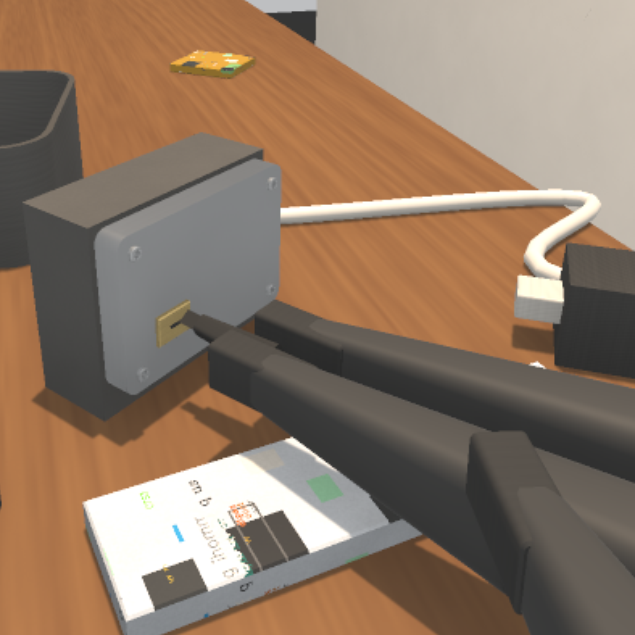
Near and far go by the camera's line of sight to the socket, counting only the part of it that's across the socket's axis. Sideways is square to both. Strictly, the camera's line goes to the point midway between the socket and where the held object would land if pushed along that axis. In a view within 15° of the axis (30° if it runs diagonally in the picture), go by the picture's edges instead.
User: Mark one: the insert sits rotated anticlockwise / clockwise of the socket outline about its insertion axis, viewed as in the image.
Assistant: anticlockwise
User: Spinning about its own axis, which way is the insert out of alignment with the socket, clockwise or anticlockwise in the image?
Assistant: It's out anticlockwise.
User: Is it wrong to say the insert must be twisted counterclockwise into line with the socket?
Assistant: Yes
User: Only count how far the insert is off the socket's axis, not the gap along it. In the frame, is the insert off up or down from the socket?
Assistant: up
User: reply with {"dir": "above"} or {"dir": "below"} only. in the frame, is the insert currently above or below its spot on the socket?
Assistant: {"dir": "above"}
